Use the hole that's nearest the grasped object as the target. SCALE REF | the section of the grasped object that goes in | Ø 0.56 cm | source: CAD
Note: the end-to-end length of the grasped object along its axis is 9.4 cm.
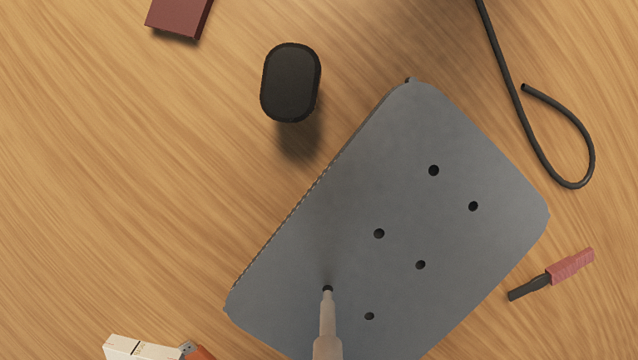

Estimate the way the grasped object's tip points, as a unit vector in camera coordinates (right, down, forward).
[0.00, -0.27, 0.96]
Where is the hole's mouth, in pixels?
(327, 289)
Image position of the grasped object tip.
(327, 293)
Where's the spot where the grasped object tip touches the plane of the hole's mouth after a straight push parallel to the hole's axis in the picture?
(327, 289)
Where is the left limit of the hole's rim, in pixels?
(322, 289)
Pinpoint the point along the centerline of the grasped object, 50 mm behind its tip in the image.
(327, 350)
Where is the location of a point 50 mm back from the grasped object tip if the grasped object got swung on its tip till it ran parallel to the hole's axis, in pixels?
(327, 350)
